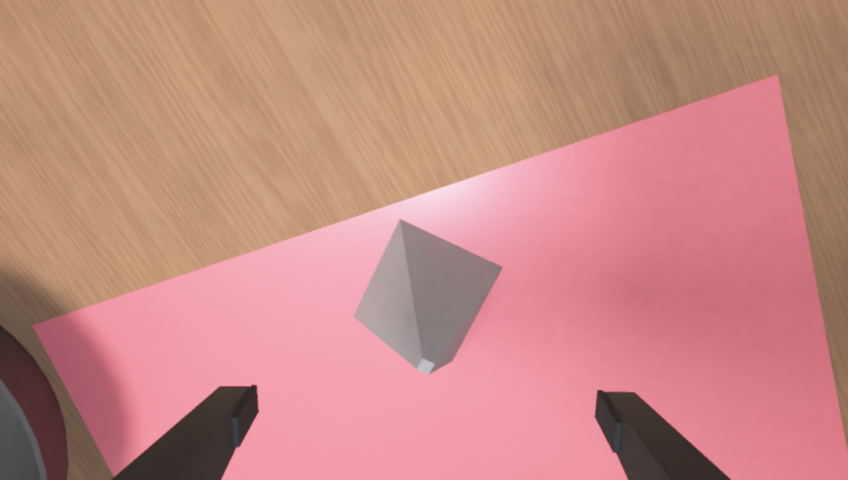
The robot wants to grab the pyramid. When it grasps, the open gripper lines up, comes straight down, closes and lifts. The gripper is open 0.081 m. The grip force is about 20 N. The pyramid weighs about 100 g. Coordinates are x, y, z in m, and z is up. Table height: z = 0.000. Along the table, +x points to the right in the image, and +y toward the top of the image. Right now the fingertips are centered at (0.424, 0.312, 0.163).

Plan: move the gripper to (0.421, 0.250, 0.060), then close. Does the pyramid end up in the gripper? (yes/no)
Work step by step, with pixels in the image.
Open fingertips: (328, 403) and (511, 406)
Their height above the table: 0.060 m
Way in: clear.
Between the pads: nothing. They close 0.014 m to the side of it.
Answer: no
